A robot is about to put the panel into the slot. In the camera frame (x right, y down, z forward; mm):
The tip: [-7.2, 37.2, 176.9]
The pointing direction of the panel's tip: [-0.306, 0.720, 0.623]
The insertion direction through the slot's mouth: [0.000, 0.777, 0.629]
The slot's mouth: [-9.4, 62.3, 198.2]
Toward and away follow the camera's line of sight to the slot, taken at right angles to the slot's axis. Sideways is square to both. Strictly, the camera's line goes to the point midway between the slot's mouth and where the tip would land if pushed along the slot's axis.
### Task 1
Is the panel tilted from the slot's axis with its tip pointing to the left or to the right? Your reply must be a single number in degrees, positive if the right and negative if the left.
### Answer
-18
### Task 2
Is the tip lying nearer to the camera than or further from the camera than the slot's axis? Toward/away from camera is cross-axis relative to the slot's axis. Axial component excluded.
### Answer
Nearer
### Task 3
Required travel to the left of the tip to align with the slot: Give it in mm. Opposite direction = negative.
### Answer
2.2
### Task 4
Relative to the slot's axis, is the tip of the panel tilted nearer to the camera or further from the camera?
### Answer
Further
